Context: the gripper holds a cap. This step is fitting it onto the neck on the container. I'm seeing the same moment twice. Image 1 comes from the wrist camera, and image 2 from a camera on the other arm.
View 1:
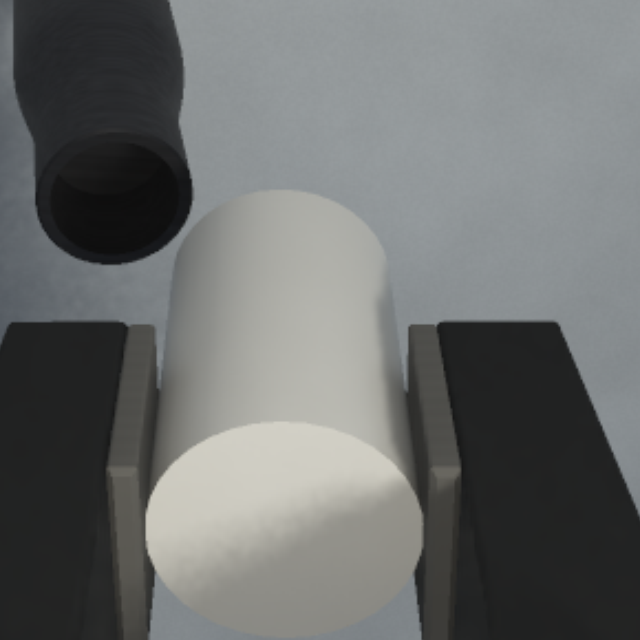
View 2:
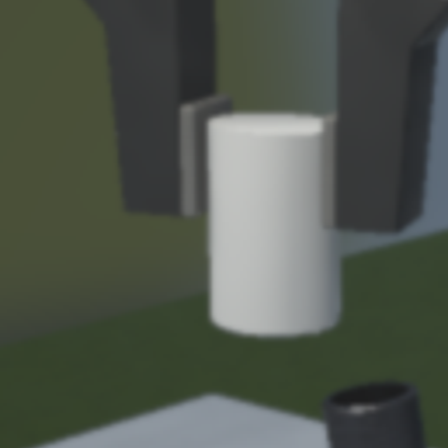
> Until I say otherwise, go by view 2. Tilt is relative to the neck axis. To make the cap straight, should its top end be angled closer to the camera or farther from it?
It should be angled farther from the camera.
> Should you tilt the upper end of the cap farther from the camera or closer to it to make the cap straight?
farther
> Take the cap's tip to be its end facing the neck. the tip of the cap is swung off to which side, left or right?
left
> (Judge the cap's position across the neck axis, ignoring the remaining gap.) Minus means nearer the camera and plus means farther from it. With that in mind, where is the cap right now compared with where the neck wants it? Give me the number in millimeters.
+7 mm
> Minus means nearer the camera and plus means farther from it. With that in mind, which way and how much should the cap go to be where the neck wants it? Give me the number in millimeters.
-7 mm
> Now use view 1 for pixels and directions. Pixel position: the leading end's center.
(280,282)
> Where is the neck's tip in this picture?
(115,199)
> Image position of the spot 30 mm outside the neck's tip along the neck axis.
(138,391)
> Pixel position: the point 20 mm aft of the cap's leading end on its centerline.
(282,426)
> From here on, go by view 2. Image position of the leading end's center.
(276,318)
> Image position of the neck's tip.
(369,394)
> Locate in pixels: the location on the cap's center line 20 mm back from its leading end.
(275,196)
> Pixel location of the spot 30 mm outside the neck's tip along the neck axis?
(340,211)
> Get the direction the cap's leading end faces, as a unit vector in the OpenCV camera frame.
[-0.05, 0.95, 0.32]
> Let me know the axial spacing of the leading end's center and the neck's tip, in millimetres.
13
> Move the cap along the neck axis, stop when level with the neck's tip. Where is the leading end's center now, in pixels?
(289,395)
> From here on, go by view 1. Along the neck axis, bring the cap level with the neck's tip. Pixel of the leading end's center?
(258,209)
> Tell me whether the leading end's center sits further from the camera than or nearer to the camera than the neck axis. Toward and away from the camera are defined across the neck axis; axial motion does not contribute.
further
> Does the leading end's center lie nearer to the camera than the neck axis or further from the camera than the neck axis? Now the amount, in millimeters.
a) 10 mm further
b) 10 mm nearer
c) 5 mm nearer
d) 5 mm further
d
